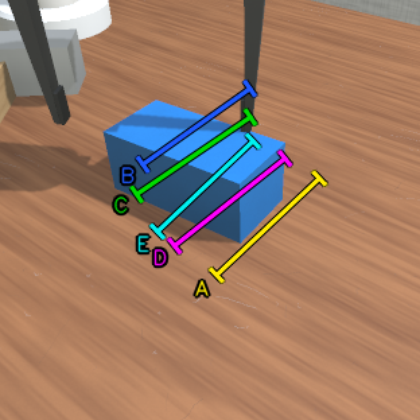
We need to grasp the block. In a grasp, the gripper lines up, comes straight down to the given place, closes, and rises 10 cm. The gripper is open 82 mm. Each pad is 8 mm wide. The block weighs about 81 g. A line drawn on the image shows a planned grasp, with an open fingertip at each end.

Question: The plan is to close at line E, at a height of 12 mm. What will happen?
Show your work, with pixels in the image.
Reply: Open fingertips: (157, 231) and (253, 141)
Way in: clear.
The fingers overlap it by 21 mm from their tips.
Width at the pads: 36 mm
Once gripped, the pads press on it head-on.
Weight: about 81 g
Center of mass: (195, 166), 9 mm horizontally from the middle of where it's gripped
The pads can hold that.
Answer: It's held firmly, and lifts cleanly.
